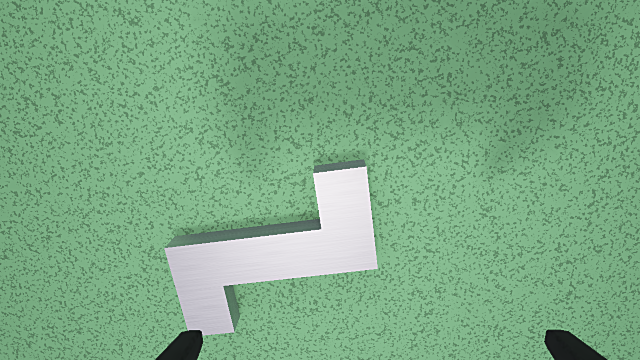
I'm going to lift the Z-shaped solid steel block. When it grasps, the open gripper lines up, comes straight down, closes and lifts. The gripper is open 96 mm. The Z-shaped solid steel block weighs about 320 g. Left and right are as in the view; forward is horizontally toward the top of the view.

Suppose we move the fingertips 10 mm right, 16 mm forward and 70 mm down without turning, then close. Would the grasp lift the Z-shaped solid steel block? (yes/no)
yes

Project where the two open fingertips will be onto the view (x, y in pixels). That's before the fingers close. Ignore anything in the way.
[272, 199] and [492, 196]
